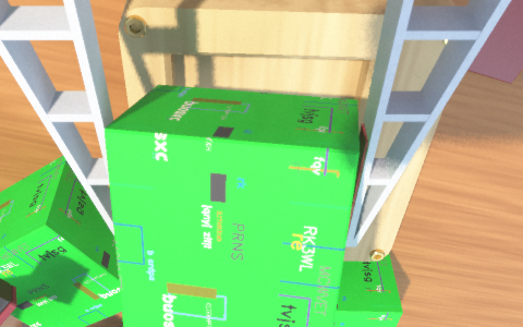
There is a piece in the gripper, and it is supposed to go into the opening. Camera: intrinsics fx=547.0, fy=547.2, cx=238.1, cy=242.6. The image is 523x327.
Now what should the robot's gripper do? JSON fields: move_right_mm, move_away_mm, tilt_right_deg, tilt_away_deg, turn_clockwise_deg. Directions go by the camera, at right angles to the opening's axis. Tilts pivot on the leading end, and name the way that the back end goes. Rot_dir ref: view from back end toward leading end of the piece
{"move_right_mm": 4.8, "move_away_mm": 3.9, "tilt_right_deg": 9, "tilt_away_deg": 19, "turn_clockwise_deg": 2}
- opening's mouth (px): (264, 140)
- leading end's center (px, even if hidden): (251, 183)
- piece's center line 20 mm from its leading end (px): (240, 211)
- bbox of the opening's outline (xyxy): [170, 57, 371, 205]
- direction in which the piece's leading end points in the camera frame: [0.18, -0.49, 0.85]
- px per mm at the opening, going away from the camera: 2.3
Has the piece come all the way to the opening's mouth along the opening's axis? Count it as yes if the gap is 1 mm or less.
no
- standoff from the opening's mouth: 26.0 mm
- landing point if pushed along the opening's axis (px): (250, 132)
